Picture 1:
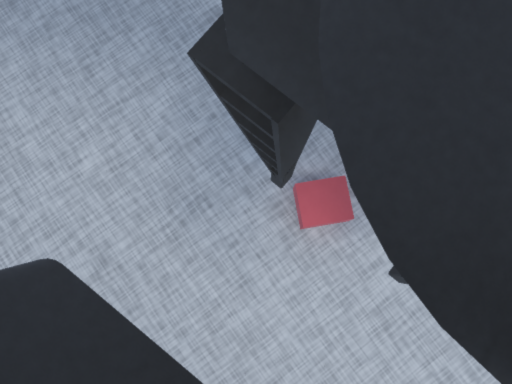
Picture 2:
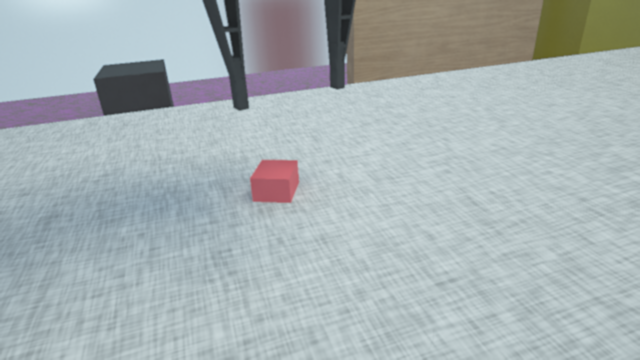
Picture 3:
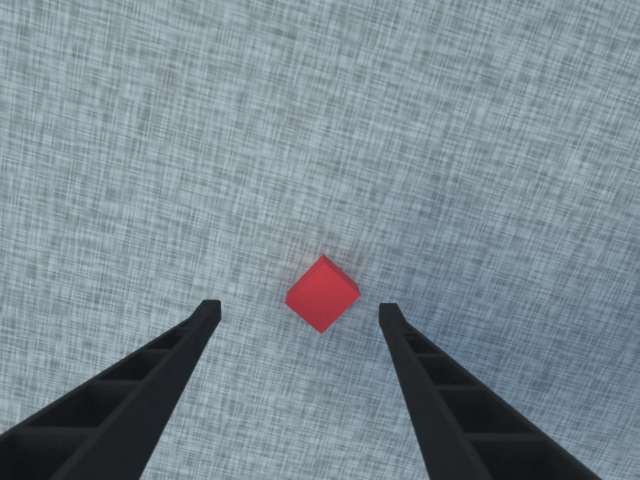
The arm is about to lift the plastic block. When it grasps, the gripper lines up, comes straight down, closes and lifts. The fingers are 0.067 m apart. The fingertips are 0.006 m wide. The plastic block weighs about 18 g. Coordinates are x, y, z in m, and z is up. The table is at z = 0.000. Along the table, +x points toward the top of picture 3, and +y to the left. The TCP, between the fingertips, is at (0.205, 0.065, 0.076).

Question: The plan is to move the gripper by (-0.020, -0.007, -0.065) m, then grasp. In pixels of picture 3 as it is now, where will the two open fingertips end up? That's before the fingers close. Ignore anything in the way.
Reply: (262, 297) and (371, 299)

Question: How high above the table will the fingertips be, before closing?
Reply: 0.011 m

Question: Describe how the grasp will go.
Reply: It's held firmly, and lifts cleanly.
